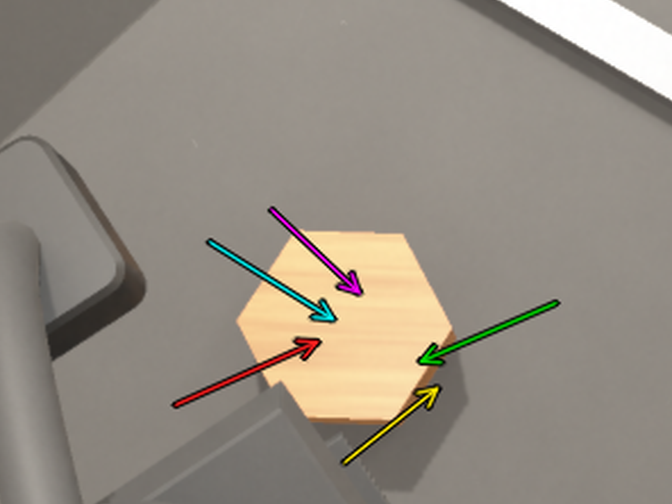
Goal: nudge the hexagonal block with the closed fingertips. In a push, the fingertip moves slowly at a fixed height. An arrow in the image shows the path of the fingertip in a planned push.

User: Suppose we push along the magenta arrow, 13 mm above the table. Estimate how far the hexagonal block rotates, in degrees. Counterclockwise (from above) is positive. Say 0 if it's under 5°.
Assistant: -22
